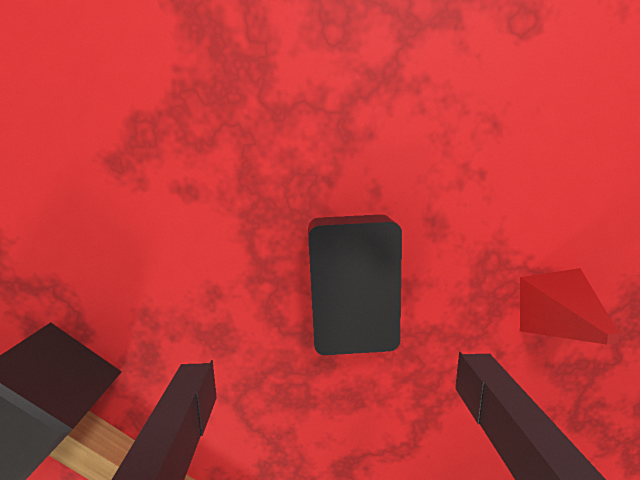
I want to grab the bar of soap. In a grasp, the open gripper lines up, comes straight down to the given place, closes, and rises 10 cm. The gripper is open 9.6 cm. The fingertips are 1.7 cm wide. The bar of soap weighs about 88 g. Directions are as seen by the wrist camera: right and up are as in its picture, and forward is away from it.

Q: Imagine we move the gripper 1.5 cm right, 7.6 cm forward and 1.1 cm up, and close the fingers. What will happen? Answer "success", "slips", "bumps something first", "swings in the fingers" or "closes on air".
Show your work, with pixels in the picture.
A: Open fingertips: (277, 310) and (430, 305)
Their height above the table: 1.9 cm
Way in: clear.
The fingers overlap it by 0.6 cm from their tips.
Width at the pads: 5.4 cm
Once gripped, the pads press on it head-on.
Weight: about 88 g
Center of mass: (353, 284), 1.3 cm horizontally from the middle of where it's gripped
The pads can hold that.
Answer: success

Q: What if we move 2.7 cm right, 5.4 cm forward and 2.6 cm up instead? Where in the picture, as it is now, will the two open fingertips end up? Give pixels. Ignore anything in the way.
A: (293, 290) and (464, 285)

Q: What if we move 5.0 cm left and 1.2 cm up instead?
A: (87, 347) and (332, 339)
